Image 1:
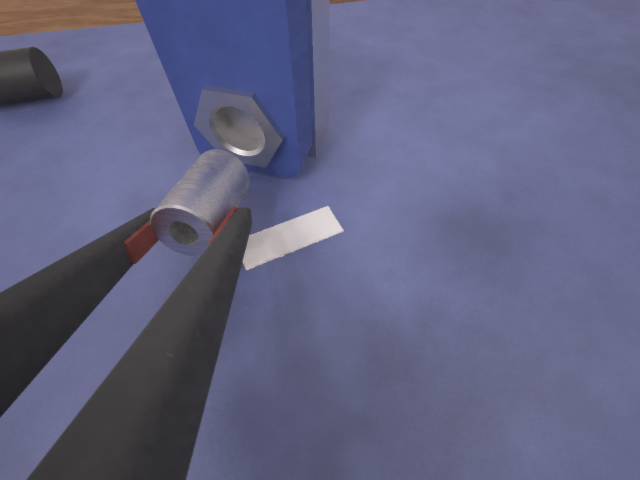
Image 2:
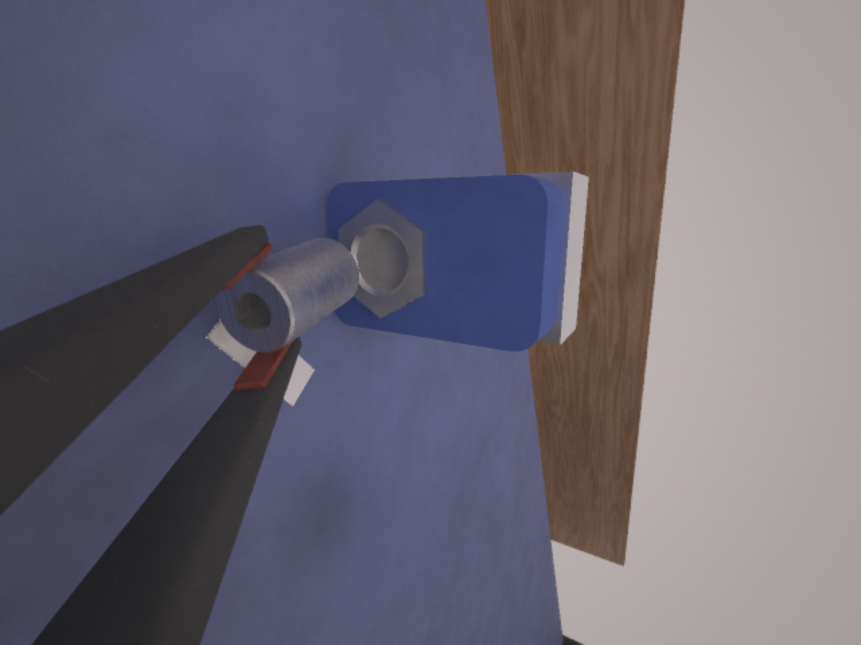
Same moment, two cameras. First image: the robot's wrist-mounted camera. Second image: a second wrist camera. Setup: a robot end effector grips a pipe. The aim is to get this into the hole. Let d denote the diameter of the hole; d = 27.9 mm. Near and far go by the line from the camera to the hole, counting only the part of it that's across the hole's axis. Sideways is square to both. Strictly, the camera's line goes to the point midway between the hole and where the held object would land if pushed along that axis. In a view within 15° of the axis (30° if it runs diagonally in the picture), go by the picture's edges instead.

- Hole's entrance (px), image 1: [236, 132]
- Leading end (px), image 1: [223, 174]
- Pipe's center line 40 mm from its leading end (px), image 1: [189, 224]
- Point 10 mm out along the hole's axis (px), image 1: [229, 144]
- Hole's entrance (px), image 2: [378, 260]
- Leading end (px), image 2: [327, 272]
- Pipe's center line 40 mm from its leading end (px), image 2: [264, 306]
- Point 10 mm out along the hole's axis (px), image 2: [364, 263]
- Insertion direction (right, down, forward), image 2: [0.50, -0.22, 0.84]
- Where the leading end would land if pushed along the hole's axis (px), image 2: [368, 265]
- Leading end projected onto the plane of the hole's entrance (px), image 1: [243, 142]

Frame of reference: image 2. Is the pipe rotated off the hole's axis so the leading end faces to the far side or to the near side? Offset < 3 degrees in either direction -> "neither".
Far side

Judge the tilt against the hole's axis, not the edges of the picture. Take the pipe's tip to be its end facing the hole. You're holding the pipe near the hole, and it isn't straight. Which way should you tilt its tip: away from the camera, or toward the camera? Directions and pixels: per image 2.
toward

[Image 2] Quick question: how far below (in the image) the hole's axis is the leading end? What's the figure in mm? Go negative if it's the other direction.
1

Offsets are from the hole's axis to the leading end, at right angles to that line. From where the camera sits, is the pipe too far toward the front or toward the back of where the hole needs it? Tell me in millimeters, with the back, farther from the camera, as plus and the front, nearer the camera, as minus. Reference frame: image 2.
+6 mm

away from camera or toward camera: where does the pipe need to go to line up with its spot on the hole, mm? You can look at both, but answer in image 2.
toward camera, 6 mm

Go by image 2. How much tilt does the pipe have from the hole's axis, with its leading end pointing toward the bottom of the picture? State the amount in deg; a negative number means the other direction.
-10.0

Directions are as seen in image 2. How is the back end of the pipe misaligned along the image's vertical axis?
Tilted down

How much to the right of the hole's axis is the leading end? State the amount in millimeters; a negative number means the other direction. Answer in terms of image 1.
5

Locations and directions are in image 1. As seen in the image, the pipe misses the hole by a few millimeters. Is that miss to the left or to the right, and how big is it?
To the right, 5 mm
